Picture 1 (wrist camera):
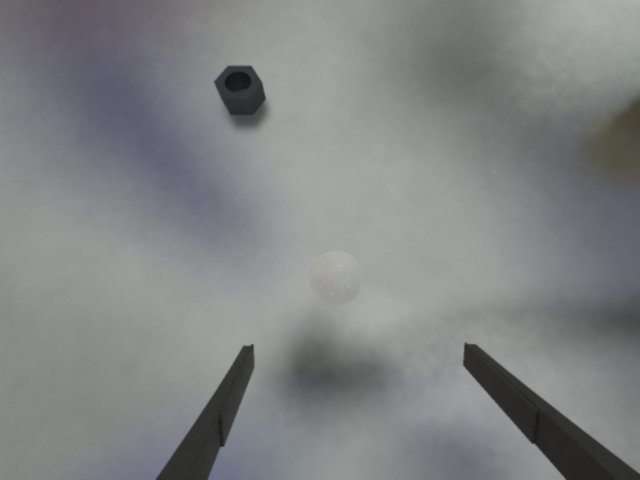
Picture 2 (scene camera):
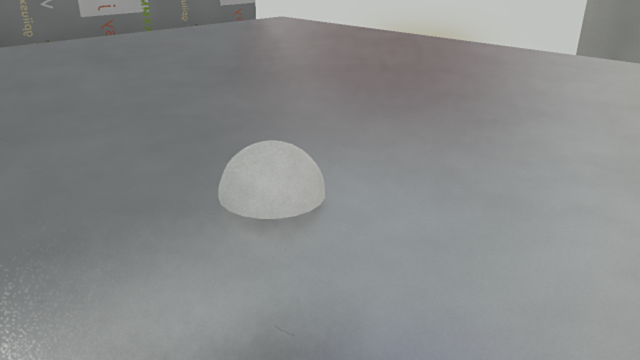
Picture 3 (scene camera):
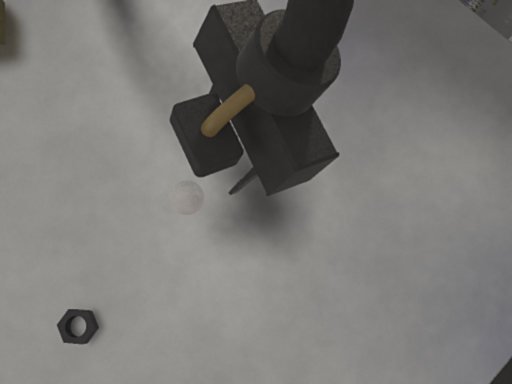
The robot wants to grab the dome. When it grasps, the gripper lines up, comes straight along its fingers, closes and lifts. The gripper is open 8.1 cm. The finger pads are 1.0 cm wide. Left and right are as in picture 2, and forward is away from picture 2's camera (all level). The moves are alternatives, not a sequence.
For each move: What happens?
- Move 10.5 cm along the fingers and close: It slips out of the fingers as they lift.
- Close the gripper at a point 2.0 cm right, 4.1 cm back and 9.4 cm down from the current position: It slips out of the fingers as they lift.
